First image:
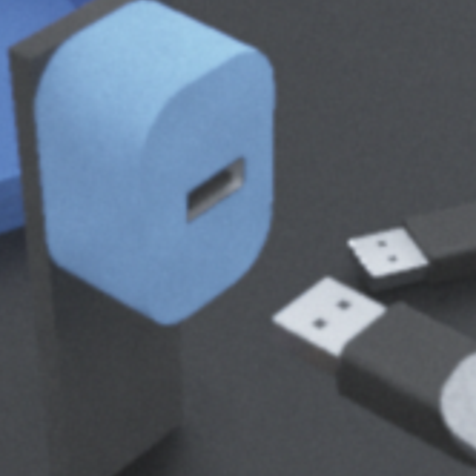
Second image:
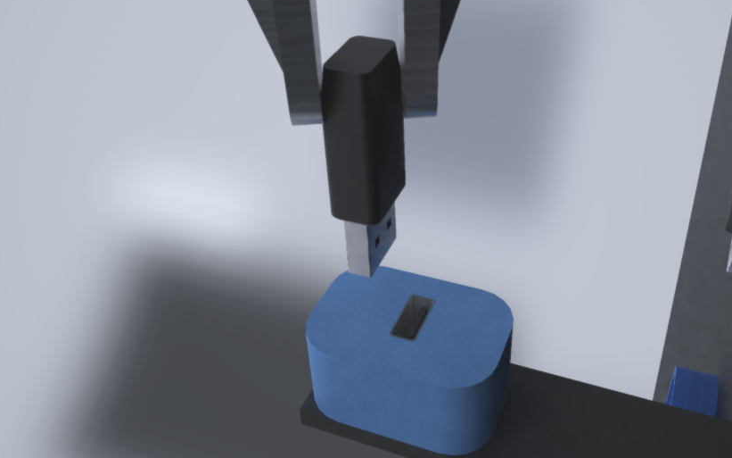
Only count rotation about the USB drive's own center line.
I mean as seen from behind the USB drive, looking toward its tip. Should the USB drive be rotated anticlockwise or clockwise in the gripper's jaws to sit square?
Anticlockwise
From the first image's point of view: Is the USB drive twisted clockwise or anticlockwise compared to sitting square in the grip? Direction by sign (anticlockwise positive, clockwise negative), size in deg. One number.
-25
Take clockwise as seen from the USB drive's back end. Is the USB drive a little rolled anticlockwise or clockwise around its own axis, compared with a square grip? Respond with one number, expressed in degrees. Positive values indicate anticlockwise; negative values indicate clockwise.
-25
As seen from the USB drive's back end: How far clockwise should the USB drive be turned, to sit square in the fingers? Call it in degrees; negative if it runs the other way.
-25
